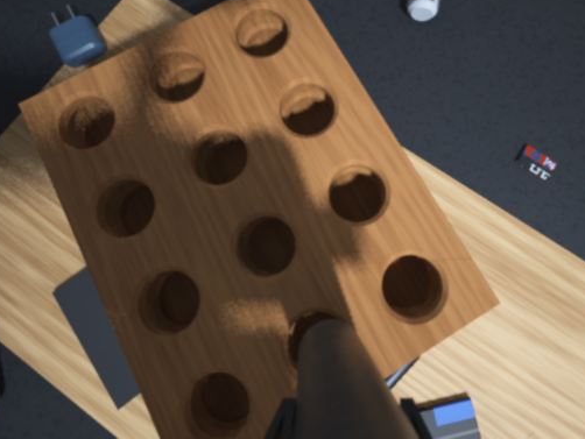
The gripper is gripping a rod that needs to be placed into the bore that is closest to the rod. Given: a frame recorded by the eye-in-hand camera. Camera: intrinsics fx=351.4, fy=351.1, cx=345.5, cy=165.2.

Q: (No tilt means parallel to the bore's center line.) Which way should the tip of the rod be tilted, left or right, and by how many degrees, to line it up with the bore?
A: Right, 6 degrees

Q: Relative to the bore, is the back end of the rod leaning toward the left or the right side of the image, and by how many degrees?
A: Toward the right side, 6 degrees

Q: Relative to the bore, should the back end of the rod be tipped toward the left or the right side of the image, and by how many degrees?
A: Toward the left side, 6 degrees

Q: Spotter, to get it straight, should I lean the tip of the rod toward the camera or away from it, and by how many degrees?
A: Toward the camera, 2°

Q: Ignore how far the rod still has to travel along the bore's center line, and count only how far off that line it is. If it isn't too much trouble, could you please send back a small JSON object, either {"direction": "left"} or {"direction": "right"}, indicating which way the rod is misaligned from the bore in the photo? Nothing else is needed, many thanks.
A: {"direction": "right"}

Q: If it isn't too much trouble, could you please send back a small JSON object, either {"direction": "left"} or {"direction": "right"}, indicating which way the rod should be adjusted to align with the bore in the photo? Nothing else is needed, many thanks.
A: {"direction": "left"}
